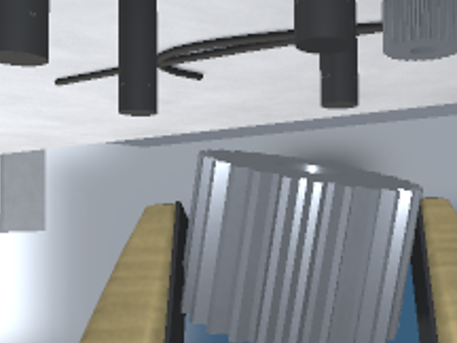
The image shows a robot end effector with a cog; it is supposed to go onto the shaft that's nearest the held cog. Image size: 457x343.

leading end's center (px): (312, 168)
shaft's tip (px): (324, 45)
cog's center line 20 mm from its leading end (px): (291, 298)
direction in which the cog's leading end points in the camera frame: [0.16, -0.98, -0.10]
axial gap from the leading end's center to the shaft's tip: 19.1 mm
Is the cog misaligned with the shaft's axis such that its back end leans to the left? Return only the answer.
yes
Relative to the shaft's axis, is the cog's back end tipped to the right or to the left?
left
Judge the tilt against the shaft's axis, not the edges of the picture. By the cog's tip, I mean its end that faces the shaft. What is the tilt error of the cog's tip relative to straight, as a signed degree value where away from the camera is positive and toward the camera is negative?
-10°
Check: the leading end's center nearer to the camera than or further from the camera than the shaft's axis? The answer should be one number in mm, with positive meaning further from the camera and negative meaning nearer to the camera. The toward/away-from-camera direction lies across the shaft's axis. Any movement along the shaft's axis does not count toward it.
-1.9
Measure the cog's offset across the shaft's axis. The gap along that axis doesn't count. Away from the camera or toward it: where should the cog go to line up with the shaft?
Away from it
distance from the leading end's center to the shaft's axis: 2.9 mm
